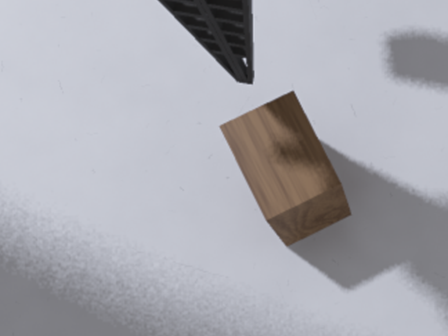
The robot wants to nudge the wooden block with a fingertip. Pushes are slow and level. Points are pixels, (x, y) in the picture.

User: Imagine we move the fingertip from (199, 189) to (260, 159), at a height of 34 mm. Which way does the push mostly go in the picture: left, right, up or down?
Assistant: right

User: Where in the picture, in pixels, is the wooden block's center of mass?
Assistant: (289, 173)

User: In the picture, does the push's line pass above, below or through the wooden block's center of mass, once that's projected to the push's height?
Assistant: Above it

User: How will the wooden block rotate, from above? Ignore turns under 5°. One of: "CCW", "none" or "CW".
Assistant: CW
